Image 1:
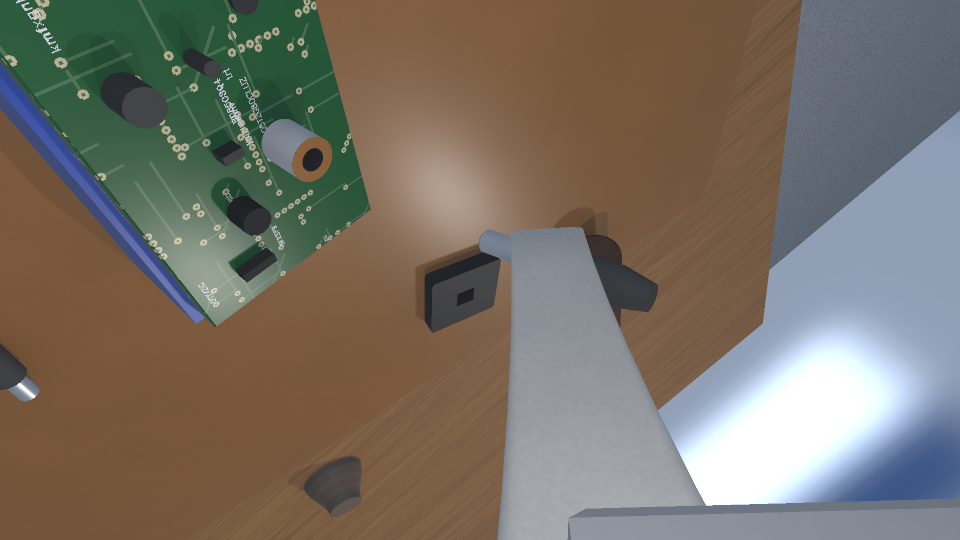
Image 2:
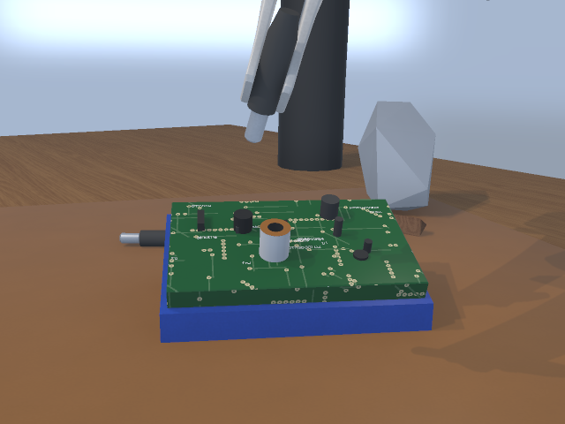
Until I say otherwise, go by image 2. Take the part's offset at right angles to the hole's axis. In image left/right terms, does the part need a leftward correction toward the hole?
No

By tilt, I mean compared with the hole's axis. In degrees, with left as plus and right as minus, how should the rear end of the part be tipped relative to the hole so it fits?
+13°

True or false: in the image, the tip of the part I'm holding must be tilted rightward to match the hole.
True

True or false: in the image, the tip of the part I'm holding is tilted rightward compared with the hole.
False

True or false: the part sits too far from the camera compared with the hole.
False
